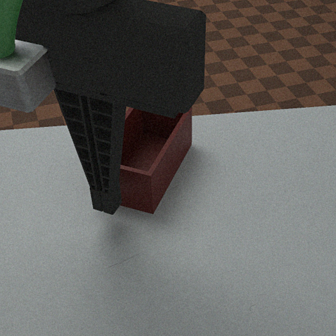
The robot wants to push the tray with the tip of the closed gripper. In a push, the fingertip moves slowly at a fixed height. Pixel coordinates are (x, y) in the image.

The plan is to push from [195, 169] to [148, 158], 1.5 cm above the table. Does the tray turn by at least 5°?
No.
